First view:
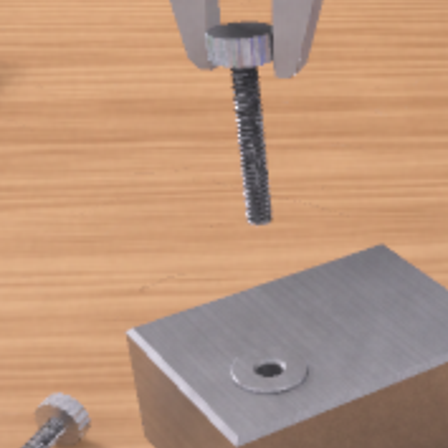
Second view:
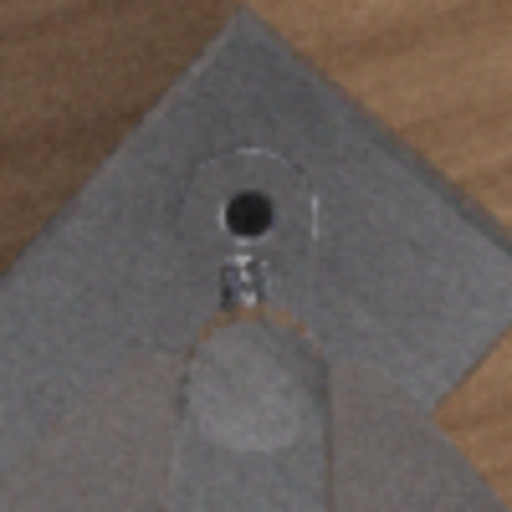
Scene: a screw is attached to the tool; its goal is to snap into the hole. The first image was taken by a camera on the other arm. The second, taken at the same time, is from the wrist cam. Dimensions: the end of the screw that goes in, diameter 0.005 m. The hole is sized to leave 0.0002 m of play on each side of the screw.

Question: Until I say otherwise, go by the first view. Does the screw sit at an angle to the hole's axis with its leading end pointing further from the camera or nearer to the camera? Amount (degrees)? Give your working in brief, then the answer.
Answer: If it were straight, the screw would be seen about 63° from end-on
It's seen about 68° from end-on
Its tail end leans 68 - 63 = 5° further from the camera, so its leading end points nearer to the camera
So: nearer, 5 deg

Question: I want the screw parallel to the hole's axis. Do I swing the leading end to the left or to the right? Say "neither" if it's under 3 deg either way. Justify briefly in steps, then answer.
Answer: Leading end at [259, 221]
30 mm back along its center line: [242, 54]
If it were straight, that would be at [246, 59]
The difference has a component of 2.9 px to the left
At about 5.87 px/mm, that's 2.9 / 5.87 = 0.5 mm
Its tail end leans asin(0.5 / 30) = 1° that way, so its leading end points to the right
So: neither

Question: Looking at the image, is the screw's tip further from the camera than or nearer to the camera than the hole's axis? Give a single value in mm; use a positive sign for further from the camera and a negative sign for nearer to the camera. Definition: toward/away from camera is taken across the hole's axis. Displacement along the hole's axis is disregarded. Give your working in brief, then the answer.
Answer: Leading end at [259, 221], hole at [269, 367]
Gap along the axis ≈ 32.4 mm
Pushed straight in, it lands at [271, 365]
Its miss has a component of 2.1 px further from the camera
Scale that way ≈ 2.73 px/mm
Offset = 2.1 / 2.73 = 0.8 mm
So: 0.8
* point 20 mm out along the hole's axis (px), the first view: [262, 281]
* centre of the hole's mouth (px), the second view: [248, 217]
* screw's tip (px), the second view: [242, 277]
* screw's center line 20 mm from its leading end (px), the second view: [249, 336]
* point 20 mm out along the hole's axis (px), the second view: [246, 247]
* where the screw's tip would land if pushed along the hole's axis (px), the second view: [246, 224]
